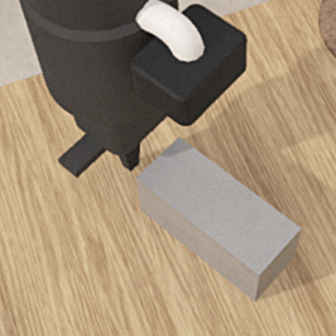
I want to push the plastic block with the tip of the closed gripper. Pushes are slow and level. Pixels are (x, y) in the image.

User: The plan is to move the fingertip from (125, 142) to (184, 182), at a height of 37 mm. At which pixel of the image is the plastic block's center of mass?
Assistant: (216, 219)

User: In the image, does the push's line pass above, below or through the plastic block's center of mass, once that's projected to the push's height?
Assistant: Through it

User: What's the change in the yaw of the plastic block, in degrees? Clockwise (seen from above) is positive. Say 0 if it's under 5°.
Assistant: 0
